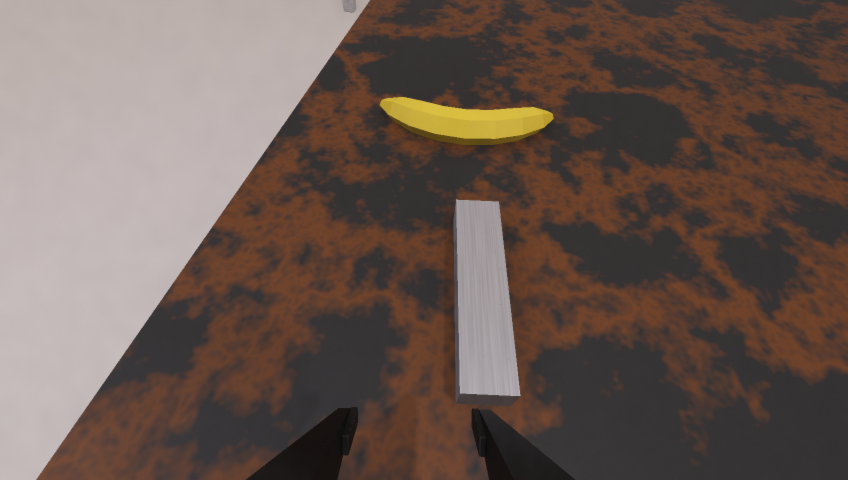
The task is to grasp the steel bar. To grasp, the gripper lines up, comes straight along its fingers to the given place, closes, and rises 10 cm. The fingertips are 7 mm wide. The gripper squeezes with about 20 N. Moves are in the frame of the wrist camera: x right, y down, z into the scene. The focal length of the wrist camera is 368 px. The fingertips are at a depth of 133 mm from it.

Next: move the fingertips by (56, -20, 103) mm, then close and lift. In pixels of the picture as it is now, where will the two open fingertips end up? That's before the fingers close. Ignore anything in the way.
(473, 307) and (537, 309)

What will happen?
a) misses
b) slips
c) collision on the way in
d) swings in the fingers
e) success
c

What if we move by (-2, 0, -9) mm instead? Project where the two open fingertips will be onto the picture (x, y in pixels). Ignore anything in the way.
(347, 427) and (468, 428)

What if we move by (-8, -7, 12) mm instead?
(342, 381) and (446, 383)
